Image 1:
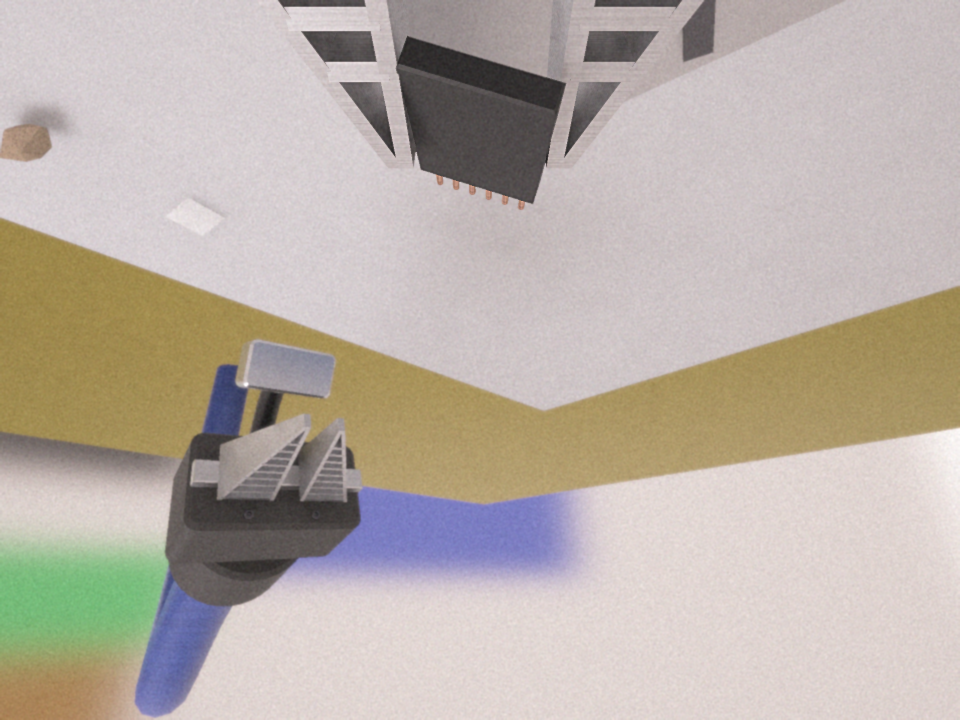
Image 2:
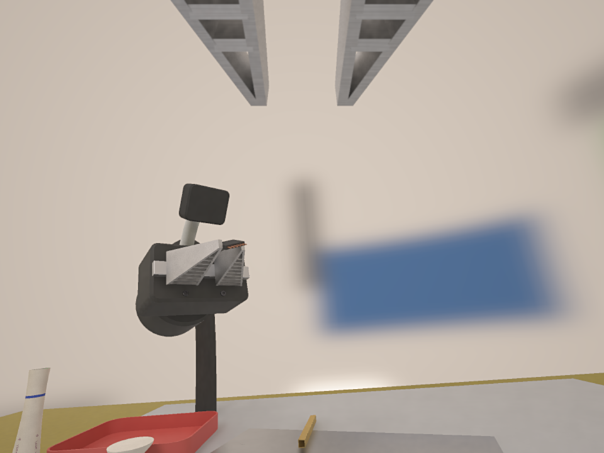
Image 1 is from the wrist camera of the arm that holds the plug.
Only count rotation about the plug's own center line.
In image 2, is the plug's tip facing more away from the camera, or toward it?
toward
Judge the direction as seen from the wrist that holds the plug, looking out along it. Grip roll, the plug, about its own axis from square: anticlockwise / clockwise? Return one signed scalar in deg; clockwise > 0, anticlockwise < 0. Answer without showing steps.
18
